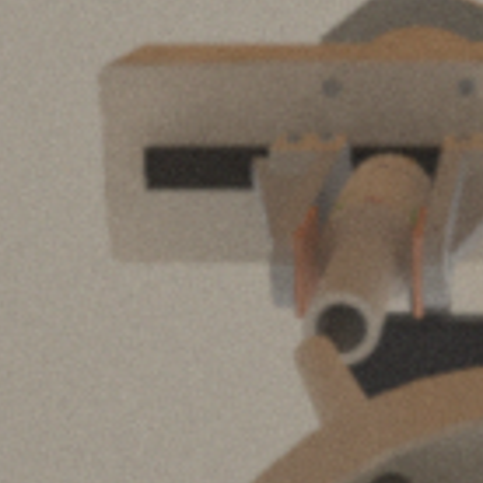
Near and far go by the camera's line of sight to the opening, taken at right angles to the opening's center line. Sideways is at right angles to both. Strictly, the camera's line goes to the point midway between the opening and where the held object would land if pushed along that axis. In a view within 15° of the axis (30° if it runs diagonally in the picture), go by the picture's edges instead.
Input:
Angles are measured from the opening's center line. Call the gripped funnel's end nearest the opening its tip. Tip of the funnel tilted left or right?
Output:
Left

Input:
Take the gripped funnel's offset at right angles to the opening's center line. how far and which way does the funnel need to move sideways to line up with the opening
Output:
2 mm right

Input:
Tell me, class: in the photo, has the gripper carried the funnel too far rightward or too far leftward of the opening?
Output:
It has carried it too far leftward.

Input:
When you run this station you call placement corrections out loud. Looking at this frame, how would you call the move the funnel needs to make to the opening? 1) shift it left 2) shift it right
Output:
2

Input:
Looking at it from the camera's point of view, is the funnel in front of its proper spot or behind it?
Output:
front

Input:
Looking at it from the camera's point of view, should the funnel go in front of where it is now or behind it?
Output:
behind
